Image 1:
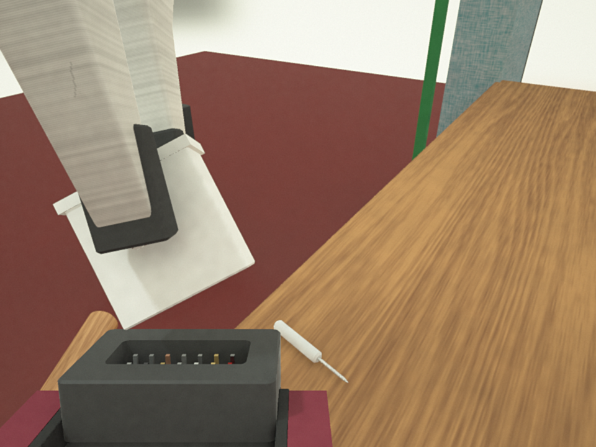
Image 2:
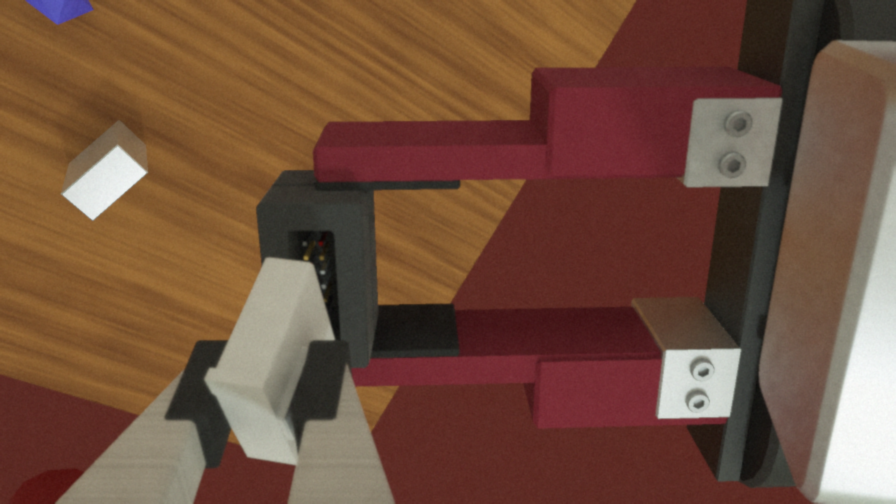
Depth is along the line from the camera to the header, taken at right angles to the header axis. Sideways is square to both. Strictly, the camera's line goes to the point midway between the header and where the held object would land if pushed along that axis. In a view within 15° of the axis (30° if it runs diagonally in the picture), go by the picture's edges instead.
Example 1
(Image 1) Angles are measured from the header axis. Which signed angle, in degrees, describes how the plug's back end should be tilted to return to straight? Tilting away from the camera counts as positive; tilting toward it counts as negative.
-19°
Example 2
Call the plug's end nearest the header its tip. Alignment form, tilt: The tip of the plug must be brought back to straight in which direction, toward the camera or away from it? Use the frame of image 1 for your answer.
The tip must be brought back 19° away from the camera.
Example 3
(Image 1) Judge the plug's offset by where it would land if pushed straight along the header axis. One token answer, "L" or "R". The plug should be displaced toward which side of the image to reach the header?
L
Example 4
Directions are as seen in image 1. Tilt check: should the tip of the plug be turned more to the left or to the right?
left
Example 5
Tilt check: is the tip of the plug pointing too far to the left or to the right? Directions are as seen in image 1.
right
